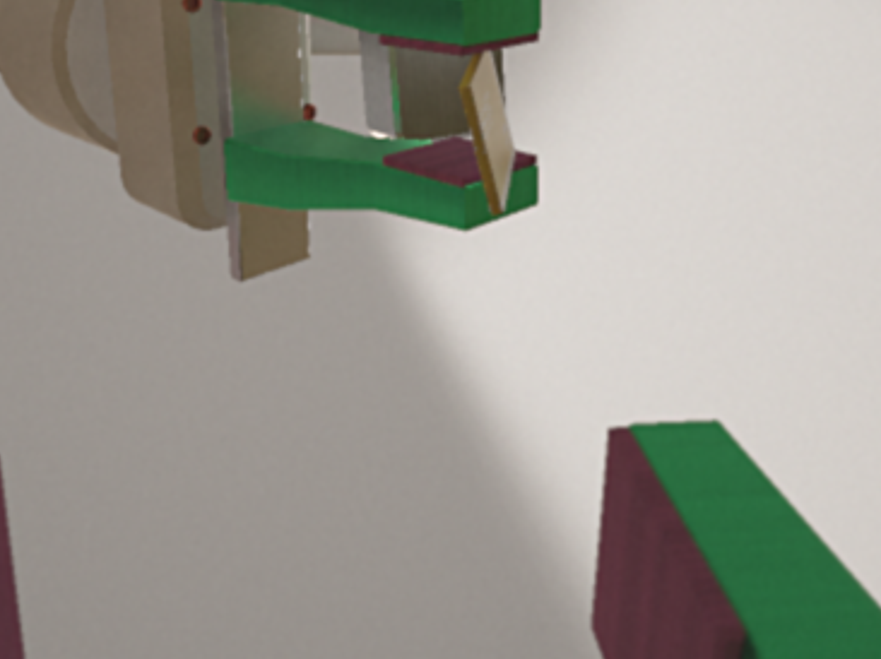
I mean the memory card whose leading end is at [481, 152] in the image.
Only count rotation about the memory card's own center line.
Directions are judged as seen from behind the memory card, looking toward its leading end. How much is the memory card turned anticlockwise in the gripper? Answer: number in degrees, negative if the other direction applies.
-13

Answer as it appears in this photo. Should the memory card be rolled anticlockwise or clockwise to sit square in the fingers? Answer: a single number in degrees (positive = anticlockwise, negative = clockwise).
-13

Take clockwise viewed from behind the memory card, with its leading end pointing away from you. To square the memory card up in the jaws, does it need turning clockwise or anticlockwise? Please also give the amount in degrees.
Anticlockwise, 13°
